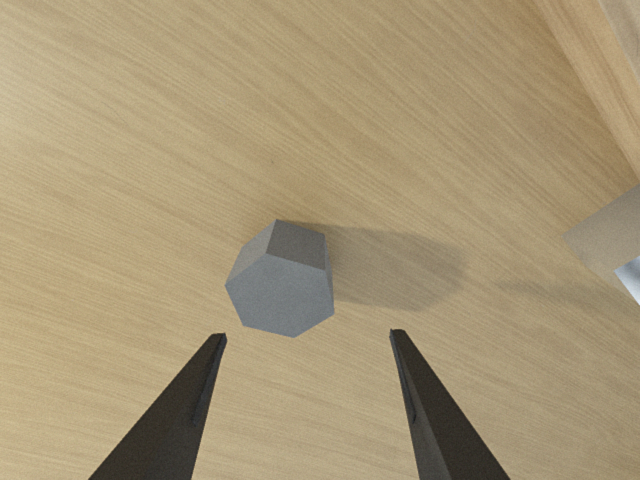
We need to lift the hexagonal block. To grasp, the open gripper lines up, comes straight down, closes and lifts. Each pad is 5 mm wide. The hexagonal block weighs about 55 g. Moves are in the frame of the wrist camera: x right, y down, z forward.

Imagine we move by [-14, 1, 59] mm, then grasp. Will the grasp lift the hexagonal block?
No.
